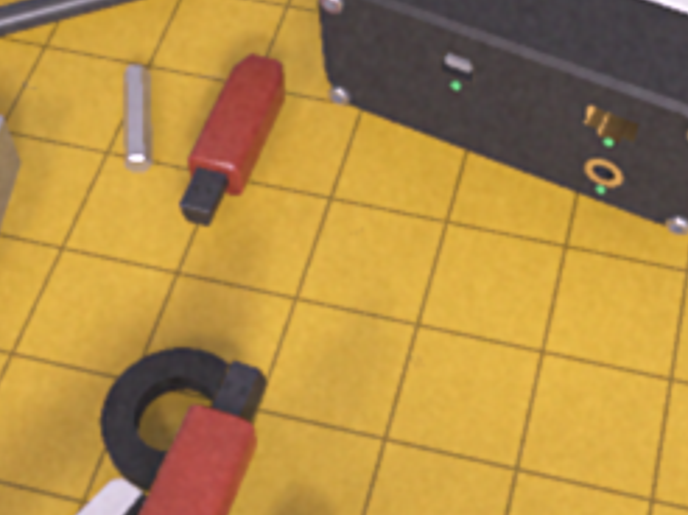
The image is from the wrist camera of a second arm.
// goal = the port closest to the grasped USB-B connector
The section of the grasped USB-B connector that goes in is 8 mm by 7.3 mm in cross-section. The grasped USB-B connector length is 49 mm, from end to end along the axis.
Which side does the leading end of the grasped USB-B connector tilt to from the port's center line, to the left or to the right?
Left

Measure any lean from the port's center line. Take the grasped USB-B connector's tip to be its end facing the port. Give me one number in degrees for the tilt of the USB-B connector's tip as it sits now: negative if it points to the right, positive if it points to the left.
+8°

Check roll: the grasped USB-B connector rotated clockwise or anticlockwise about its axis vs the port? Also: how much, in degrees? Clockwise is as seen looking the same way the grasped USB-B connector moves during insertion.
Can't tell exactly from this view: somewhere between 21° clockwise and 11° anticlockwise. A closer look or another angle would help.
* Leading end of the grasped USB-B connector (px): (248, 371)
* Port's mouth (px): (456, 67)
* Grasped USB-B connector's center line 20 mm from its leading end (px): (208, 461)
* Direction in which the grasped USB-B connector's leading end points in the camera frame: [0.31, -0.77, 0.56]
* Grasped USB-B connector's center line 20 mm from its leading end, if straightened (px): (195, 455)
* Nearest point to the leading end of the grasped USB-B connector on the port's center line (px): (265, 379)
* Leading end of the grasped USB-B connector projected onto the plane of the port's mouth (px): (441, 60)
